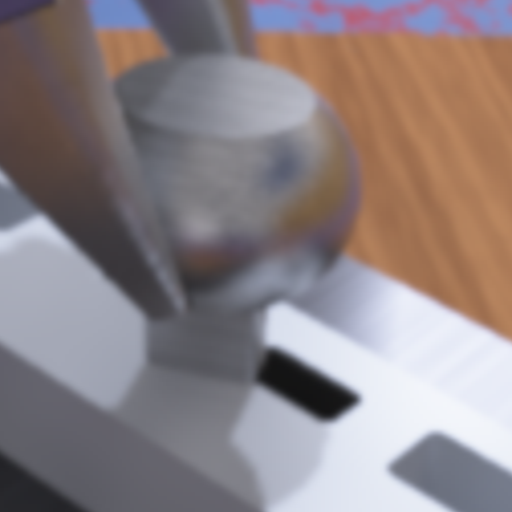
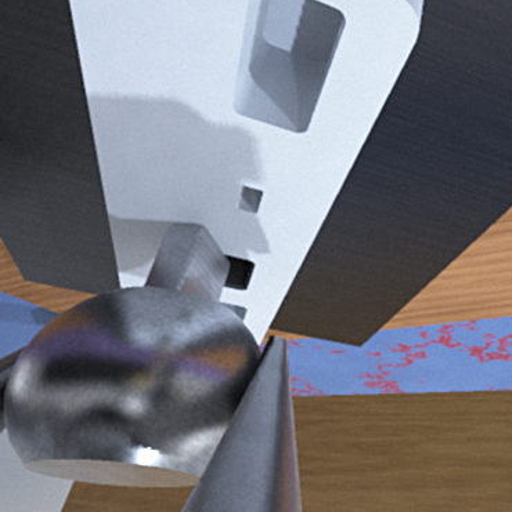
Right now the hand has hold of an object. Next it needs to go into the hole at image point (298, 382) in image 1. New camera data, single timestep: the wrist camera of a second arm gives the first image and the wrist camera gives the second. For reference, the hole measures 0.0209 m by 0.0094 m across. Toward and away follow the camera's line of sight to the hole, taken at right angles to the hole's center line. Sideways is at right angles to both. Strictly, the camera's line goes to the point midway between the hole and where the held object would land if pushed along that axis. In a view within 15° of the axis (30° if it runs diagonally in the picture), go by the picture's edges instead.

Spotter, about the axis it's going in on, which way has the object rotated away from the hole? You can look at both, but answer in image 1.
Counterclockwise
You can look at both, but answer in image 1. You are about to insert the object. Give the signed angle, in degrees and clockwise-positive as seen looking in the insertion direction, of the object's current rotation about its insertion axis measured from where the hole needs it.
-25°
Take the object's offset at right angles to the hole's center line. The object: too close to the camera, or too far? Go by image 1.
Too far
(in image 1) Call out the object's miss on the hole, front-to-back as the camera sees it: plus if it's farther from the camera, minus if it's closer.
+3 mm
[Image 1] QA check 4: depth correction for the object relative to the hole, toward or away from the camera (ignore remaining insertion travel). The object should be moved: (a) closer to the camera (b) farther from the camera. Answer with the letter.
a
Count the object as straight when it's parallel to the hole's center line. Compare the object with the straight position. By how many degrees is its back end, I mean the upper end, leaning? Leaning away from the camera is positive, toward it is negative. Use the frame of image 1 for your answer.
+3°
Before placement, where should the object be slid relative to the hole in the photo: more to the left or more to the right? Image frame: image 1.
It should be slid more to the right.
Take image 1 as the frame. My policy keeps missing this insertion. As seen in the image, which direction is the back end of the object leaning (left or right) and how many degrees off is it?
Left, 2 degrees
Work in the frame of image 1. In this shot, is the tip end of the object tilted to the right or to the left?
It's tilted to the right.
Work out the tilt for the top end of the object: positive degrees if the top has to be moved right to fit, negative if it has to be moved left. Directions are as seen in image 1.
+2°
